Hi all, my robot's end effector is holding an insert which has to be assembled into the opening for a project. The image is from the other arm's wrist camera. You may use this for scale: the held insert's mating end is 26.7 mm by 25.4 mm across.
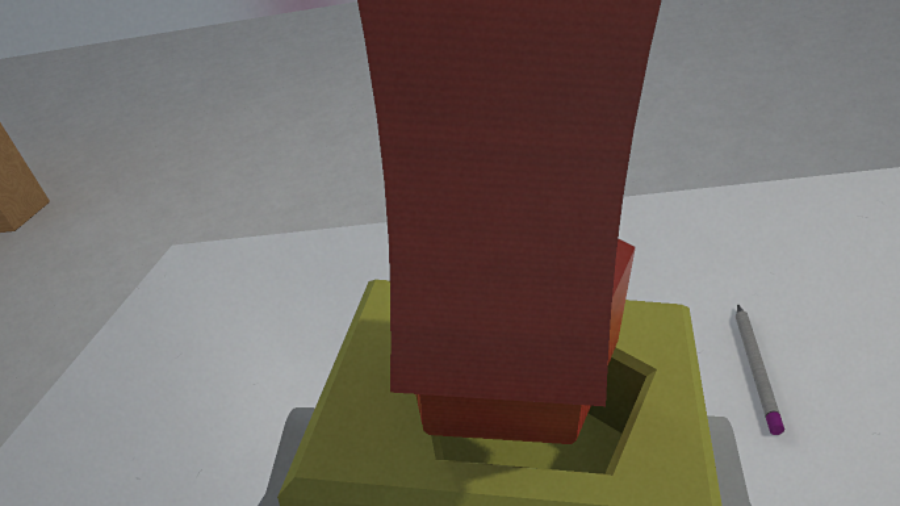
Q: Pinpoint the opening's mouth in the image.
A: [532, 385]
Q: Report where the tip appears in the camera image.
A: [506, 367]
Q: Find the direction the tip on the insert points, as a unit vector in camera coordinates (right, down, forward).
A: [-0.04, 0.69, 0.72]
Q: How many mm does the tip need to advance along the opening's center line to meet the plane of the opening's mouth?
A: 2.5 mm
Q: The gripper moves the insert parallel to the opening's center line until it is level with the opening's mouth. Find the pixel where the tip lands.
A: [506, 383]
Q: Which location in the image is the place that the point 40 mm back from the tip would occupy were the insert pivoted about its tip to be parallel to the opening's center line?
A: [521, 13]
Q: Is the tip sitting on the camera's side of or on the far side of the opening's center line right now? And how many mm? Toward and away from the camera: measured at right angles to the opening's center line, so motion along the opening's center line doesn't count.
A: far side, 0.2 mm
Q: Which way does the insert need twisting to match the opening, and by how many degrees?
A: Clockwise, 2°
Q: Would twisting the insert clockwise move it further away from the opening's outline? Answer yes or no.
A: No
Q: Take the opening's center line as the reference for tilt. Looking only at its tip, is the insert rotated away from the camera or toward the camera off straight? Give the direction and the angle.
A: Away from the camera, 6°
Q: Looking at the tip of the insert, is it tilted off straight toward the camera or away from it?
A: Away
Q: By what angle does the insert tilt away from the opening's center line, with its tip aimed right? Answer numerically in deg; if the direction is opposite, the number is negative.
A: 0
